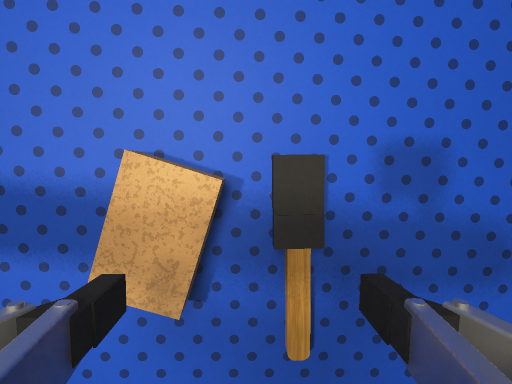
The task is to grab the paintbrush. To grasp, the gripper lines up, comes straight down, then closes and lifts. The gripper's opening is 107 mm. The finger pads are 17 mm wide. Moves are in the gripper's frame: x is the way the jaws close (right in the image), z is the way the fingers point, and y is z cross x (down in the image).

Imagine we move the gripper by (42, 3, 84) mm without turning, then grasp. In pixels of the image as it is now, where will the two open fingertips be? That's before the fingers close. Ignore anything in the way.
(229, 245) and (368, 245)

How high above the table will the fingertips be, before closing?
10 mm

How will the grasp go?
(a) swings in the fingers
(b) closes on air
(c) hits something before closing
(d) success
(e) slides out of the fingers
d
